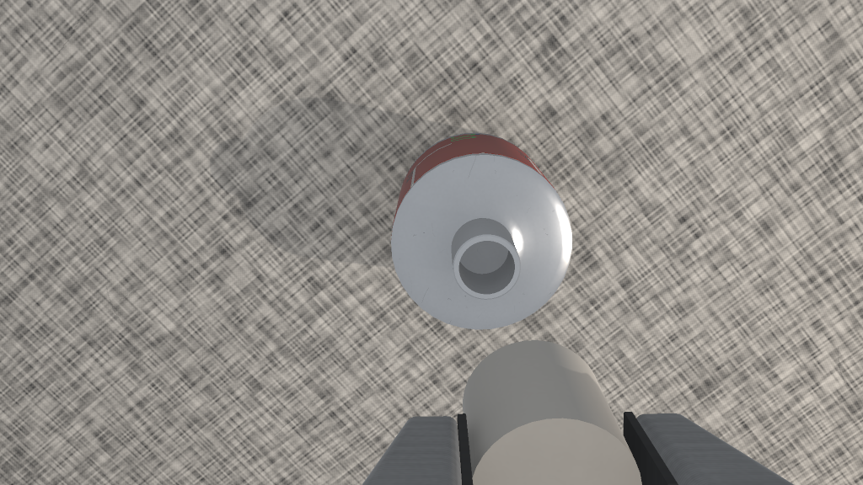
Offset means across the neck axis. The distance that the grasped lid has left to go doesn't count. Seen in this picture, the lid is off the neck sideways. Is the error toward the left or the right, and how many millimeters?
Toward the right, 2 mm
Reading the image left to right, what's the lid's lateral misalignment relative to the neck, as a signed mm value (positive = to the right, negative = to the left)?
+2 mm
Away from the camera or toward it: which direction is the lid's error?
Toward the camera.
